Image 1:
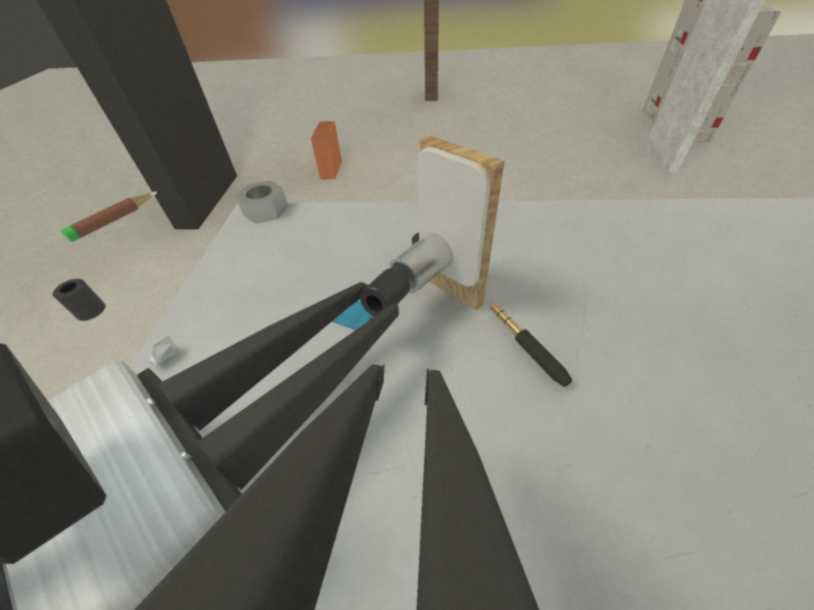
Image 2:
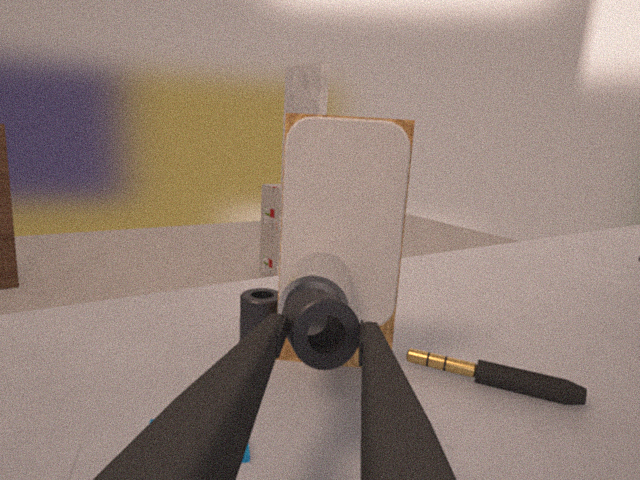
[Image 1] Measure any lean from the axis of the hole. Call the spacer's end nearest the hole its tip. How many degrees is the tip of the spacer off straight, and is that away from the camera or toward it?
19°, away from the camera
